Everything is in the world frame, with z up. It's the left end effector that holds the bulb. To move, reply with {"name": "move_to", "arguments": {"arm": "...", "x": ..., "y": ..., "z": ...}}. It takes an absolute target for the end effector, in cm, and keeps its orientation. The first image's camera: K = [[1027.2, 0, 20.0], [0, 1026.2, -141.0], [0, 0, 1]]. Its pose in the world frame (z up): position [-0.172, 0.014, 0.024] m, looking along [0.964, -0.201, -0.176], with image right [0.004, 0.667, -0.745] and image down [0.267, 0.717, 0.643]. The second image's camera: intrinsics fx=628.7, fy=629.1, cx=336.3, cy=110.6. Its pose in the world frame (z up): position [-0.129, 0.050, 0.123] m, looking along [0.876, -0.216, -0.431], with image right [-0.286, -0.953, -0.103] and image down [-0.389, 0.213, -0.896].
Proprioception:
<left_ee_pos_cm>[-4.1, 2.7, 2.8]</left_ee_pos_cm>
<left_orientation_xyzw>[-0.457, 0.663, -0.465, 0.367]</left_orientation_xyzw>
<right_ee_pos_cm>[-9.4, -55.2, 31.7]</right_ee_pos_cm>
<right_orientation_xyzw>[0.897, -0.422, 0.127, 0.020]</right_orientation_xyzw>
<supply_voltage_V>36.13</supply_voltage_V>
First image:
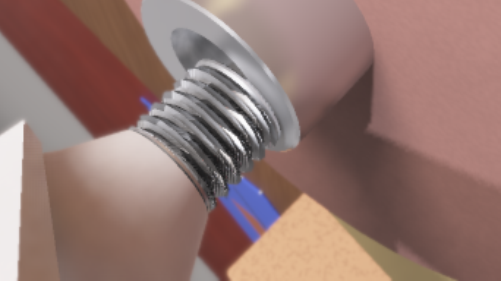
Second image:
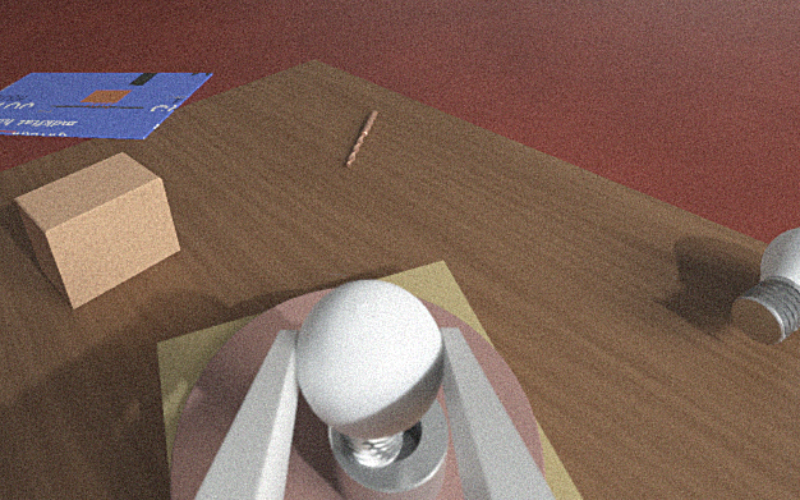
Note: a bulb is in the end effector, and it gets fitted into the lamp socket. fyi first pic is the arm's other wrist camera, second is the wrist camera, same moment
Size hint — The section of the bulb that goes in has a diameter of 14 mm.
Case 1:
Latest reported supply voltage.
36.13 V
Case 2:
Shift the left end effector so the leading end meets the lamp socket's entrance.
{"name": "move_to", "arguments": {"arm": "left", "x": -4.0, "y": 2.3, "z": 2.8}}
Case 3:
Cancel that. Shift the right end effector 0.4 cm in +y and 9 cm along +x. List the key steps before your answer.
Now at [-9.4, -55.2, 31.7]
Move by [9.0, 0.4, 0.0]
x: -9.4 + 9.0 = -0.4
y: -55.2 + 0.4 = -54.8
z: 31.7 + 0.0 = 31.7
=> {"name": "move_to", "arguments": {"arm": "right", "x": -0.4, "y": -54.8, "z": 31.7}}
